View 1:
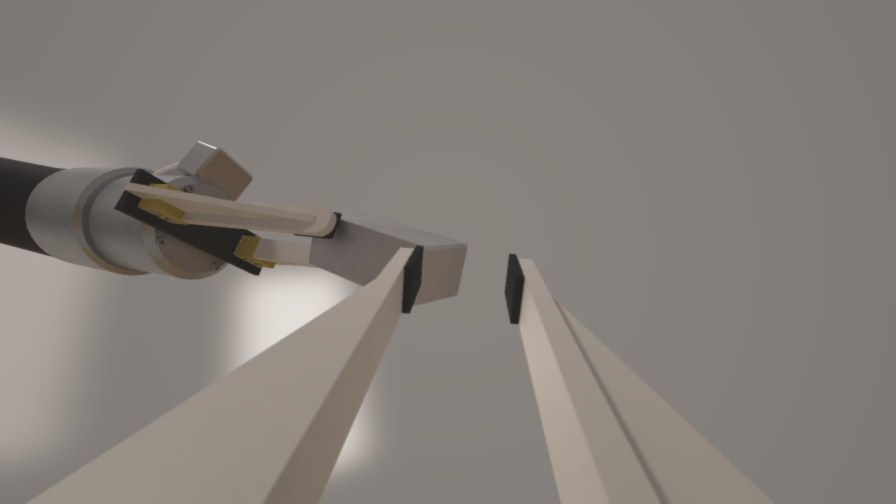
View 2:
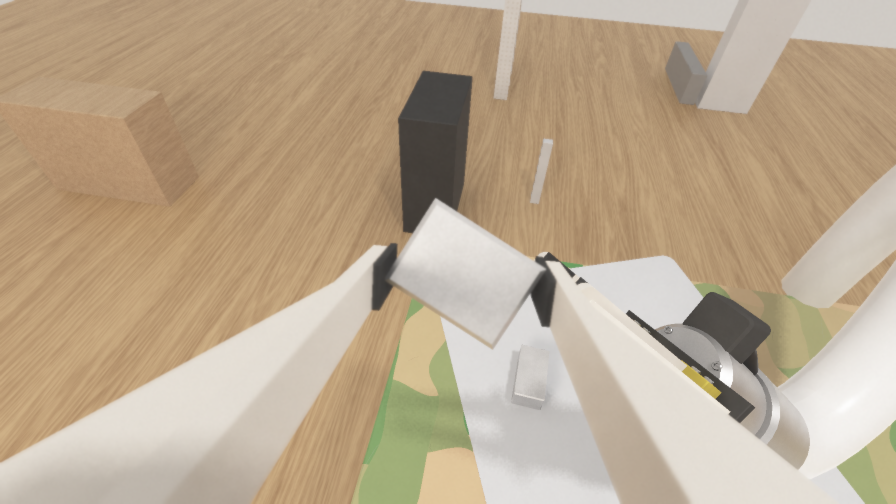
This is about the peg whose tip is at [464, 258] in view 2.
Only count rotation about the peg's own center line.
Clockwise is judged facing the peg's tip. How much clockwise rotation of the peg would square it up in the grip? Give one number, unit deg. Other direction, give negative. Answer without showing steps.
28
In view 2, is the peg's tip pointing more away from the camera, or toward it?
Away
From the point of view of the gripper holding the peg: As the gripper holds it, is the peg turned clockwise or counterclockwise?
Clockwise
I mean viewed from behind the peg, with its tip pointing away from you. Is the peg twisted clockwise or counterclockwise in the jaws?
Clockwise
